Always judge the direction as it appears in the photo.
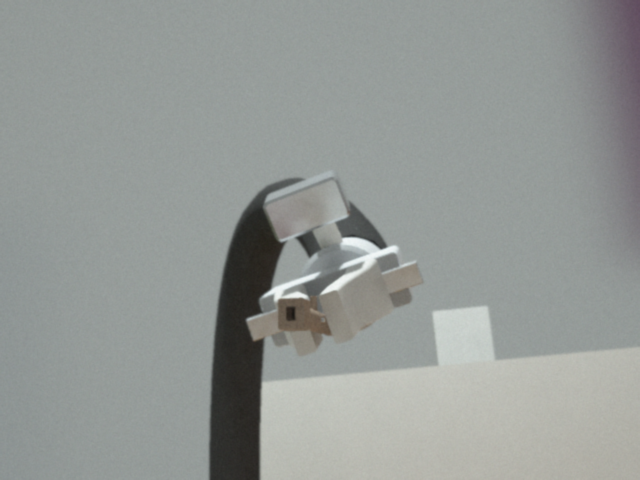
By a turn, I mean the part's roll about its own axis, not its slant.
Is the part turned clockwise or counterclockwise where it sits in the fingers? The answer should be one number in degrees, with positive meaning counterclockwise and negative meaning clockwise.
-16
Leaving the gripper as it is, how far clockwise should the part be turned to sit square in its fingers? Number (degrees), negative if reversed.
-16
